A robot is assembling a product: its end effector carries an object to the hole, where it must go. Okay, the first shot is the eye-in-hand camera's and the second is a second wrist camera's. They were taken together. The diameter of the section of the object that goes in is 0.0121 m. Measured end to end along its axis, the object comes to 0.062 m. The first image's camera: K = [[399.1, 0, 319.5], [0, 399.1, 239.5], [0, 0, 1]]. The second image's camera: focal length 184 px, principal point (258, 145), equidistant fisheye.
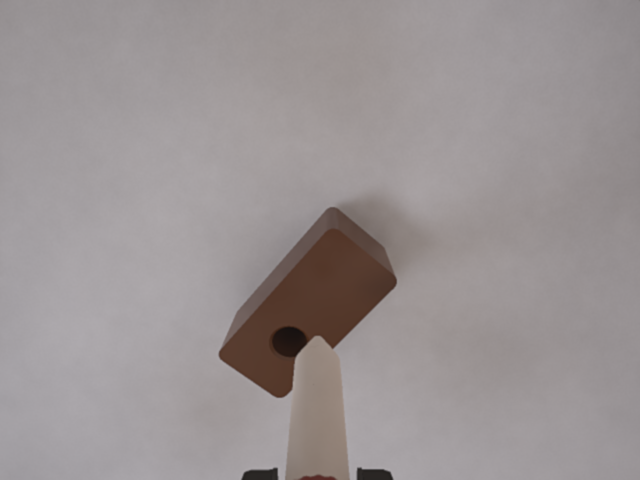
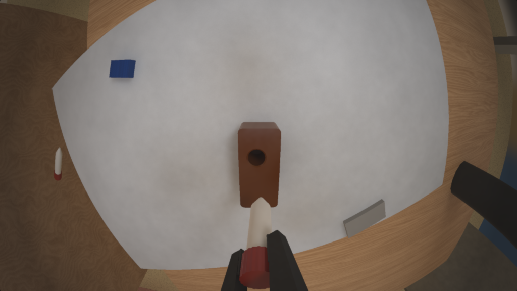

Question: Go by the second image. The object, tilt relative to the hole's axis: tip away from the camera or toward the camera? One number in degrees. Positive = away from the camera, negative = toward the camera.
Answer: 1
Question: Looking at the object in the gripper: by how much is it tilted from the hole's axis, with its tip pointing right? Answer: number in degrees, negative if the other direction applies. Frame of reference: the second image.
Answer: 2
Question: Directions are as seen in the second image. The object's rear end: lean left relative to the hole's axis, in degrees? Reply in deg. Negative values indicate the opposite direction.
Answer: 2
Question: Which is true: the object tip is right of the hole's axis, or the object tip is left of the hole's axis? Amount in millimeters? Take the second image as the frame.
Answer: Right, 1.8 mm
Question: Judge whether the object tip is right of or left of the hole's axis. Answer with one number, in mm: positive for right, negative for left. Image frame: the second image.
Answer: 1.8
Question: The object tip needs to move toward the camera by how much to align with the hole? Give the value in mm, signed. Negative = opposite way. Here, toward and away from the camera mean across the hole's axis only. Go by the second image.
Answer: 20.1
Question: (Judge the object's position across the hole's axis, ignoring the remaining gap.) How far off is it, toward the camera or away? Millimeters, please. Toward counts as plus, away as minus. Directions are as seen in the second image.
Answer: -20.1 mm
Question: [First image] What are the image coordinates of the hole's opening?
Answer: (289, 343)
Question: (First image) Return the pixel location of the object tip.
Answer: (317, 340)
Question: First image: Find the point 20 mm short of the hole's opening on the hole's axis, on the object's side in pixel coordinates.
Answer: (283, 380)
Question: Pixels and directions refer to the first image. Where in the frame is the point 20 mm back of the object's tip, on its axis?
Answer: (317, 388)
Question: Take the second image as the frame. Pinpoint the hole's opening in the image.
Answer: (256, 158)
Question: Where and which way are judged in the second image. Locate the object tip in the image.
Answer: (260, 199)
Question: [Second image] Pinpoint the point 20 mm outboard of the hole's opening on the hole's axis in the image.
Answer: (256, 169)
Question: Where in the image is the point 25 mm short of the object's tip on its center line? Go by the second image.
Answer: (260, 223)
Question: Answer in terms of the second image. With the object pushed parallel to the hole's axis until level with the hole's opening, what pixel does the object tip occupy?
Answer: (259, 182)
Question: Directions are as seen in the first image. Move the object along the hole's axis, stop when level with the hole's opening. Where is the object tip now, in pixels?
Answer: (319, 301)
